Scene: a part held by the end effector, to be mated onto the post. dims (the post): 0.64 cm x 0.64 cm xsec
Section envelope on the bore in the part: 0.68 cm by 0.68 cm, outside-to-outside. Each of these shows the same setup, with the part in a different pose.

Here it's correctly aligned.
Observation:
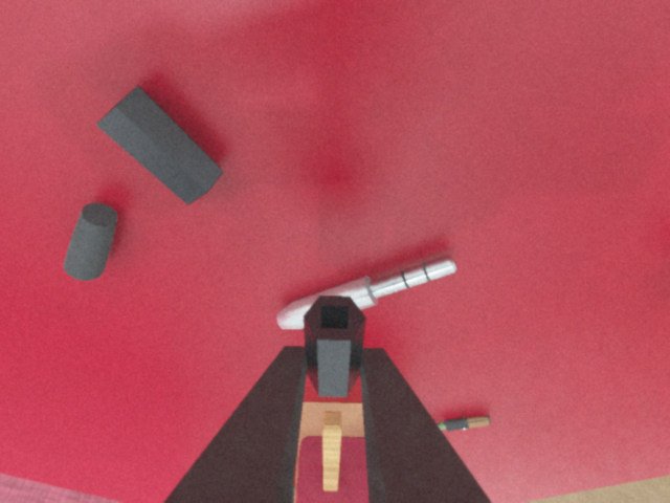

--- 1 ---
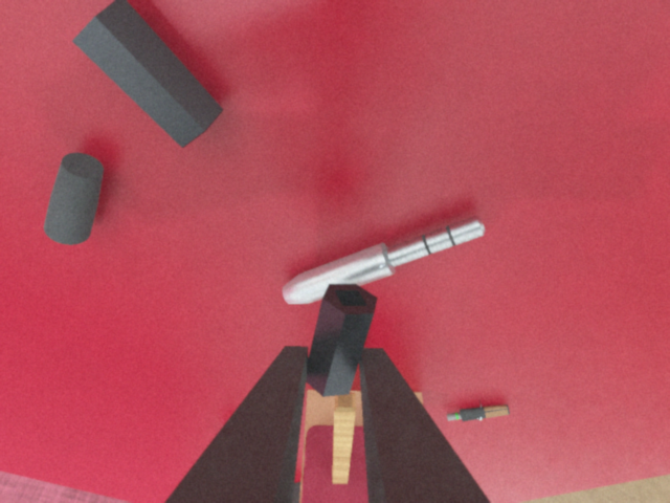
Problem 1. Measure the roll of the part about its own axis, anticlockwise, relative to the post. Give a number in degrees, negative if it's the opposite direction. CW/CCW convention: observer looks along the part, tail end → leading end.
17
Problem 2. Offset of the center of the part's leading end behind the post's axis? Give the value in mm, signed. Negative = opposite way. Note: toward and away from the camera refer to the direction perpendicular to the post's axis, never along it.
0.5
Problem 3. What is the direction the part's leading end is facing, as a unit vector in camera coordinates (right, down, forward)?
[-0.21, 0.87, 0.44]

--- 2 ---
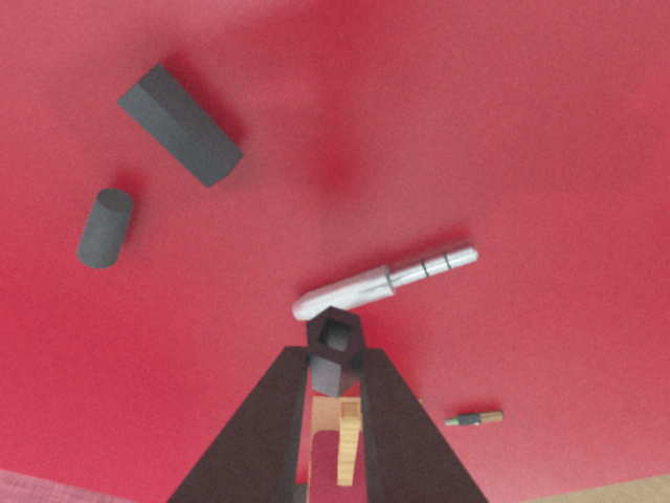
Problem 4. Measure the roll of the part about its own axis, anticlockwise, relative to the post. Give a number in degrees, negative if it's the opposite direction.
-19
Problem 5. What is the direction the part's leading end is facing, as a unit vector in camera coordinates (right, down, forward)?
[-0.03, 0.58, 0.81]

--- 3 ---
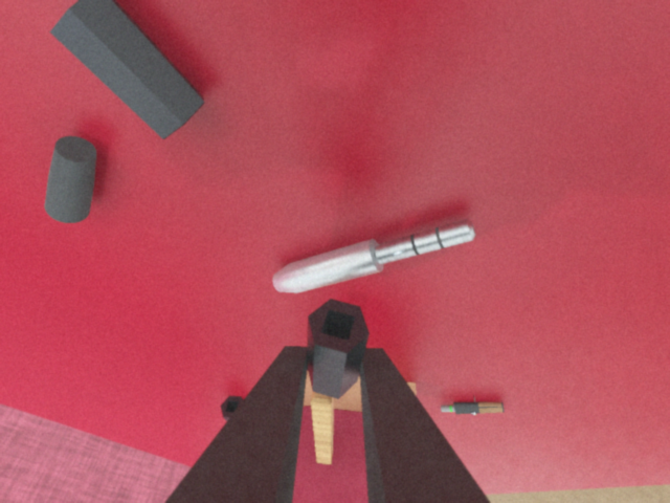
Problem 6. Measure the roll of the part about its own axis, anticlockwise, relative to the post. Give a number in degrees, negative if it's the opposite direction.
-9
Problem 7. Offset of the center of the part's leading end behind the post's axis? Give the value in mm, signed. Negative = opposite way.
0.4
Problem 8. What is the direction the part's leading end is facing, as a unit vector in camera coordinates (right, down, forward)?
[-0.06, 0.66, 0.75]

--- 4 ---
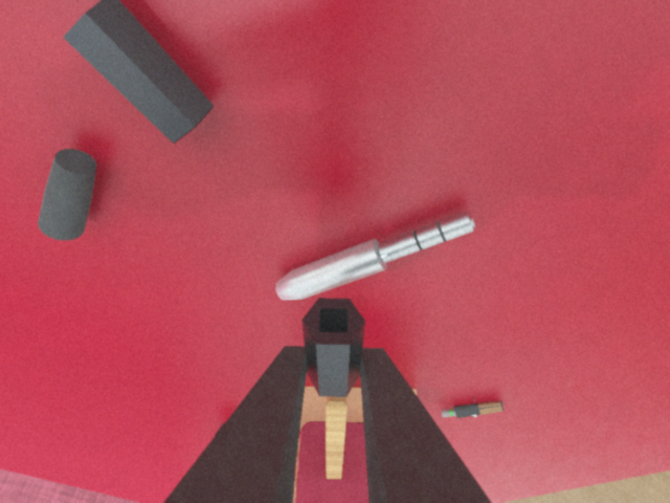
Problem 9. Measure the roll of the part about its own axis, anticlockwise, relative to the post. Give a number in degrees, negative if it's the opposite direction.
0
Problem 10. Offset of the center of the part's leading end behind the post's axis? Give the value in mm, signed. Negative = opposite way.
0.7
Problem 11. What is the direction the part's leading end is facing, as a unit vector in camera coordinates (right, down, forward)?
[0.00, 0.70, 0.72]

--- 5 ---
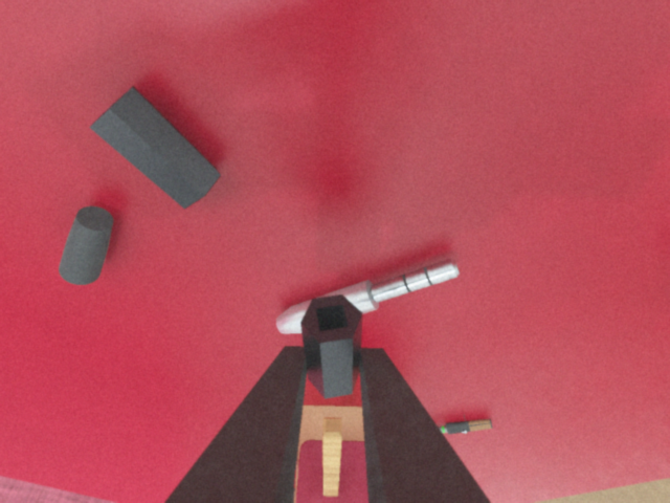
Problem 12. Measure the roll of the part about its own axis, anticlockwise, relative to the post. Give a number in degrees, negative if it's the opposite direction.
11
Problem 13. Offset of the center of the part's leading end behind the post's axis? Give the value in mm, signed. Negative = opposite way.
2.6
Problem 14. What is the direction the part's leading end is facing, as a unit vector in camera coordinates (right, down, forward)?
[0.02, 0.72, 0.69]

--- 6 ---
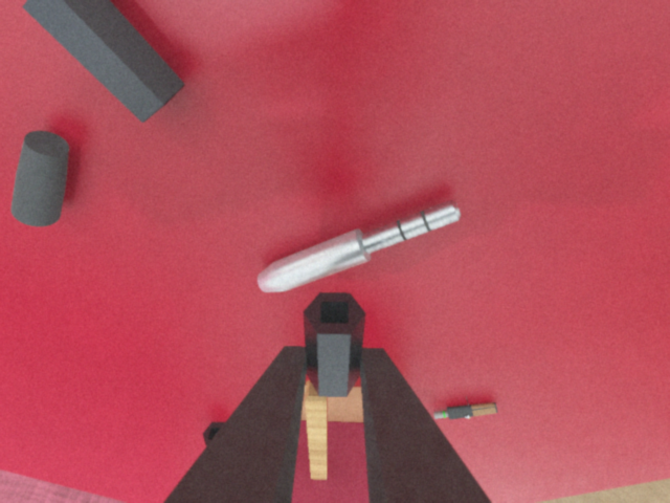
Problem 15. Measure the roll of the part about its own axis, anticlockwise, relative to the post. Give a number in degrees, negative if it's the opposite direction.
1
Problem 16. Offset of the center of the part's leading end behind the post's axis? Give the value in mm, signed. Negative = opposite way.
1.0
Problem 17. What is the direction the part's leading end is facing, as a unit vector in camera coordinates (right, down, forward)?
[-0.01, 0.76, 0.65]
